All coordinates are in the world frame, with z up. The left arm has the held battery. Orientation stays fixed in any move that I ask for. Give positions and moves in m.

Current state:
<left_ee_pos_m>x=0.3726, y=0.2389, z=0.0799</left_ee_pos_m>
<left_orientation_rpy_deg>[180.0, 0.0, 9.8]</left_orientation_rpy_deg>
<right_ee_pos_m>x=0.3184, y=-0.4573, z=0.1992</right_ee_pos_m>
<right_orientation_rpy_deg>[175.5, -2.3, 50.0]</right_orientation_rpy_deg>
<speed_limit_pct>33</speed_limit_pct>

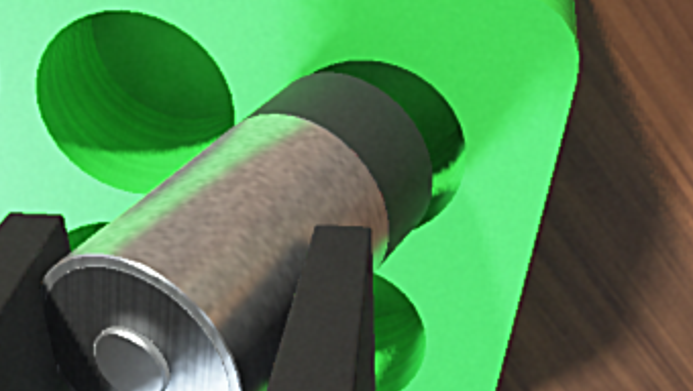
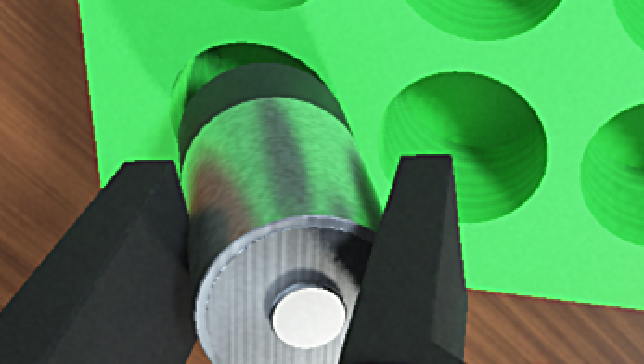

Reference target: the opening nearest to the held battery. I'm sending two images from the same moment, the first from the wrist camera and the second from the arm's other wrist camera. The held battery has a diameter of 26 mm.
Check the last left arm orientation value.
[180.0, 0.0, 9.8]
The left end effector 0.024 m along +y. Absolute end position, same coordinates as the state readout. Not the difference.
x=0.3726, y=0.2629, z=0.0799
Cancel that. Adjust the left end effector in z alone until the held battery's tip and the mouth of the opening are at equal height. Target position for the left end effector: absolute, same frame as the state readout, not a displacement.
x=0.3726, y=0.2389, z=0.0755
